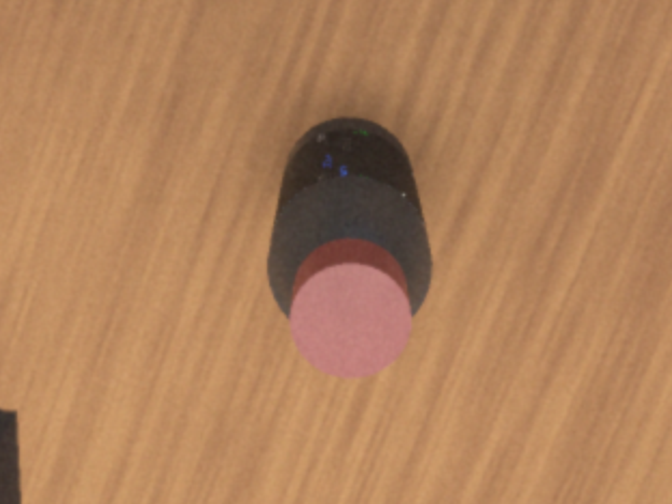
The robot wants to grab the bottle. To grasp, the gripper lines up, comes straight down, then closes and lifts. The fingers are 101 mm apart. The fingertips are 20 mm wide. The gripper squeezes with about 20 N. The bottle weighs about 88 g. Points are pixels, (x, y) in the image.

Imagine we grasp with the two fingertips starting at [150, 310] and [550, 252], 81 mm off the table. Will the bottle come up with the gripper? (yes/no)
yes
